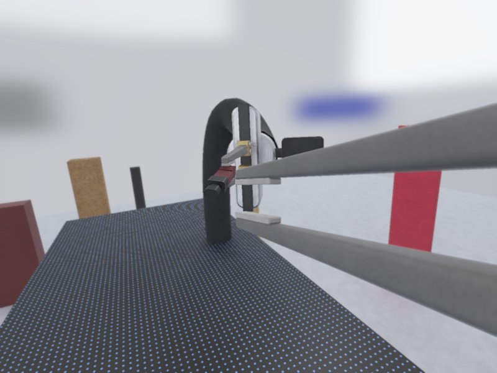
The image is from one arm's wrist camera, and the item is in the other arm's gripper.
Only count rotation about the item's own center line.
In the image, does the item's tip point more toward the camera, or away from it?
toward
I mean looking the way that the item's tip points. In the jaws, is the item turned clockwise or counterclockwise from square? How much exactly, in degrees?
counterclockwise, 9°
